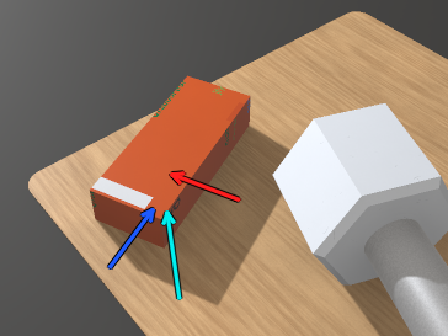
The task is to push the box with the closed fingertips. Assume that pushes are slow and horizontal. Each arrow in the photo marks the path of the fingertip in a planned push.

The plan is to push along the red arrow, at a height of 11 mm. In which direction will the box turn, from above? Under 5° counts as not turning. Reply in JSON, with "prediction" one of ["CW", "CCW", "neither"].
{"prediction": "CW"}
